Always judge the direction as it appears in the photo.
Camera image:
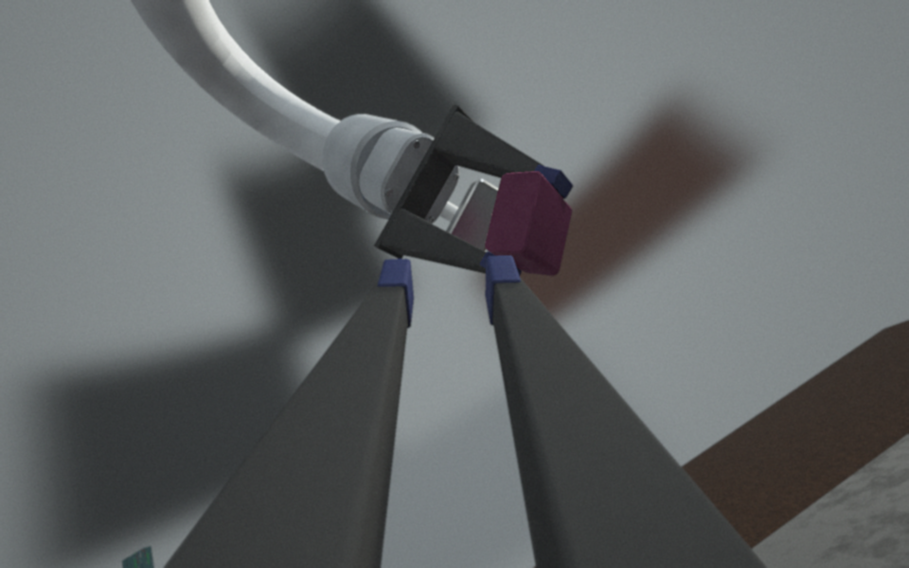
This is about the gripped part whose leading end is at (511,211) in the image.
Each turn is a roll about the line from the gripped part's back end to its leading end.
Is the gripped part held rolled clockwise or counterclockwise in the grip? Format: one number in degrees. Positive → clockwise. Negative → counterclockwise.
-19.2
